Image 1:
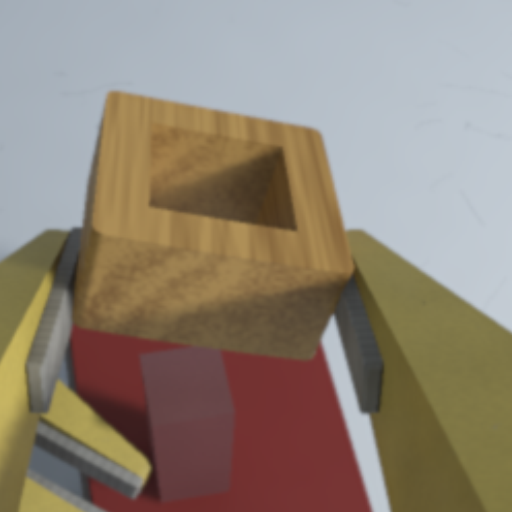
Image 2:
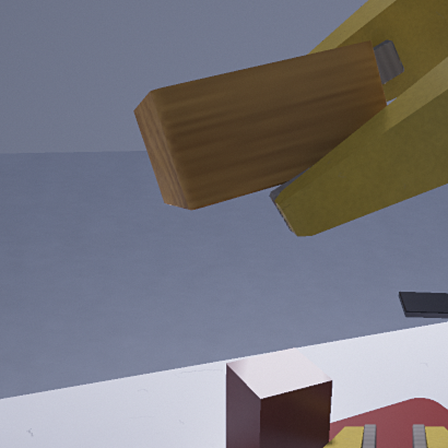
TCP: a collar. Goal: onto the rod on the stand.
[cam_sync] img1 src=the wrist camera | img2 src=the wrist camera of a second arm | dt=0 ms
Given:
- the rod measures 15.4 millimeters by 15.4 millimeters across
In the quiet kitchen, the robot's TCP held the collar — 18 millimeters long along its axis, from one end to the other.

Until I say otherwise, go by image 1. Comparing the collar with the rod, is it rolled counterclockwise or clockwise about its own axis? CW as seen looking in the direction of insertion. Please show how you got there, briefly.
Across its bottom, its midline runs from x=79, y=245 to x=301, y=281
Matched to the rod, that would run from x=80, y=259 to x=297, y=267
So it's rolled about 11° clockwise
So: Clockwise

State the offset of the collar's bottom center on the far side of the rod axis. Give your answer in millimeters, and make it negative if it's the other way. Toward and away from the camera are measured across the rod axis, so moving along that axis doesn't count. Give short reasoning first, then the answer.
Image 1: bottom at x=192, y=264, rod at x=186, y=383
Image 2: bottom at x=273, y=178, rod at x=278, y=371
Let g be the gap along the axis, d the offset away from image 1's camera, and s the offset to the right in image 1
s ≈ 1.6 mm
In image 1 it looks 18.4 mm out along the axis: 0.44 g + 0.9 d - 0.01 s = 18.4
In image 2 it looks 34.0 mm out along the axis: 0.88 g - 0.16 d + 0.45 s = 34.0
Solving: g = 38.1 mm, d = 1.8 mm
So: +1.8

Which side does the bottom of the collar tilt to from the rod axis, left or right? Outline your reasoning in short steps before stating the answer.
Bottom at x=192, y=264
10 mm back along its center line: x=208, y=215
If it were straight, that would be at x=192, y=226
The difference has a component of 16.6 px right
At about 6.78 px/mm, that's 16.6 / 6.78 = 2.4 mm
Its back end leans asin(2.4 / 10) = 14° that way, so its bottom points left
So: Left

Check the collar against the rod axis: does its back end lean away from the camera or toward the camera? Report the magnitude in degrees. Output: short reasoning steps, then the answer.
Bottom at x=192, y=264
10 mm back along its center line: x=208, y=215
If it were straight, that would be at x=192, y=226
The difference has a component of 13.2 px away from the camera
At about 5.42 px/mm, that's 13.2 / 5.42 = 2.4 mm
Its back end leans asin(2.4 / 10) = 14° that way, so its bottom points toward the camera
So: Away, 14°
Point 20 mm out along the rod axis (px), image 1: x=184, y=331
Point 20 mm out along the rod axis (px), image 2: x=282, y=276
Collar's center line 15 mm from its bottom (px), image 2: x=248, y=94
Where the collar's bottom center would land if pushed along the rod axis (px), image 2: x=268, y=368
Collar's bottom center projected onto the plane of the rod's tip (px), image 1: x=194, y=375

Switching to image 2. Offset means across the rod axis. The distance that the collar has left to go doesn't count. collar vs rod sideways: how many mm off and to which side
2.1 mm, left

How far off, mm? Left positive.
2.1 mm
